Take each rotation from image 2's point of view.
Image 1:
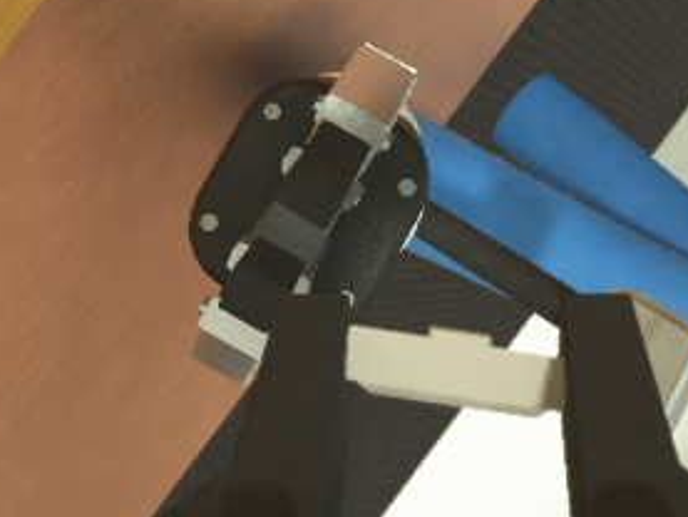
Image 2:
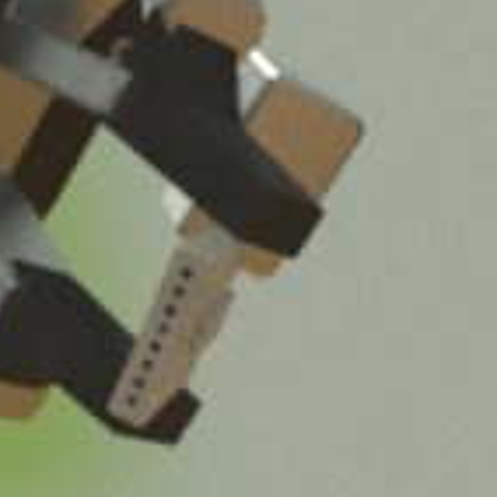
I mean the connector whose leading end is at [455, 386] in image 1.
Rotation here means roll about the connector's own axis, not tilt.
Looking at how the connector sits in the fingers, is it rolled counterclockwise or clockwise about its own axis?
counterclockwise
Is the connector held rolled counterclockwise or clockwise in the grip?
counterclockwise
